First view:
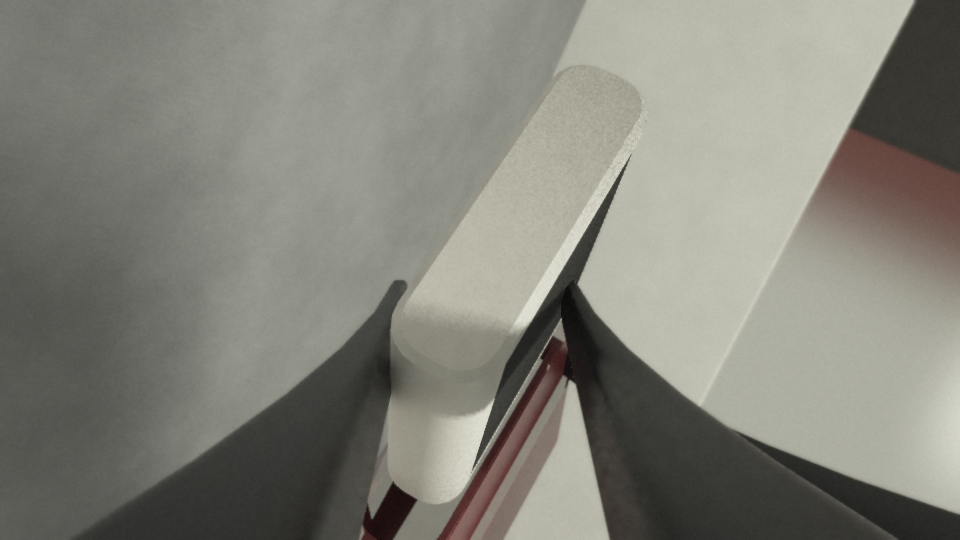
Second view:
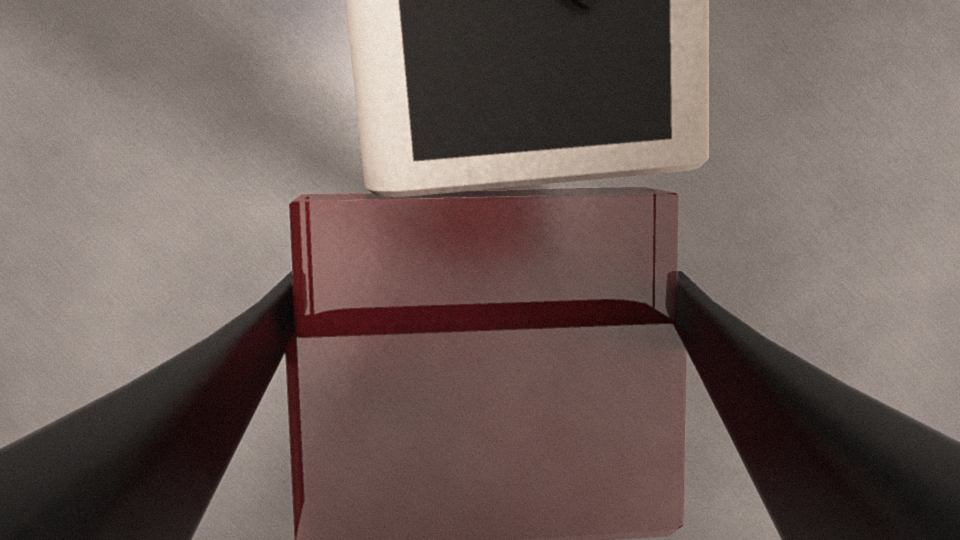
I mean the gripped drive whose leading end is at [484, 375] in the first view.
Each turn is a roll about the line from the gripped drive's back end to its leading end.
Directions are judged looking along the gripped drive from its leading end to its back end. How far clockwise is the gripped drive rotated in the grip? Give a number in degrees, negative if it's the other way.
-29

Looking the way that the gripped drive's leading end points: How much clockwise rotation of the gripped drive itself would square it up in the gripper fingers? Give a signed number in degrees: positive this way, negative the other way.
-29
